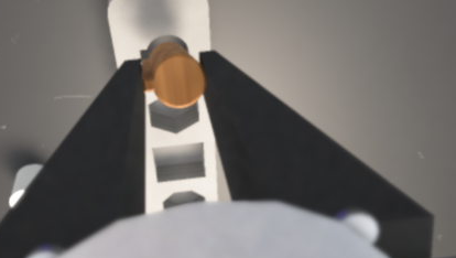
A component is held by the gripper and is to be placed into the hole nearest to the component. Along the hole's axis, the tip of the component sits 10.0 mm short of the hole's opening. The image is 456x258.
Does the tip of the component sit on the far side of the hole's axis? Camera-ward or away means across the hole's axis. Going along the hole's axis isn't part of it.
no
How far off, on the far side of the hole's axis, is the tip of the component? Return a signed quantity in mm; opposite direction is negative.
-2
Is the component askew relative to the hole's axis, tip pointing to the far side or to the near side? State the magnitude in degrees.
28 degrees to the far side
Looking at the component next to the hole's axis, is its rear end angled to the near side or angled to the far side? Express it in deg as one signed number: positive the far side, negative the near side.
-28
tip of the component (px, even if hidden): [168, 61]
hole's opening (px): [167, 53]
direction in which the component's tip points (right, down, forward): [-0.07, -0.12, 0.99]
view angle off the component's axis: 7 degrees
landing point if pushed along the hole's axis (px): [167, 49]
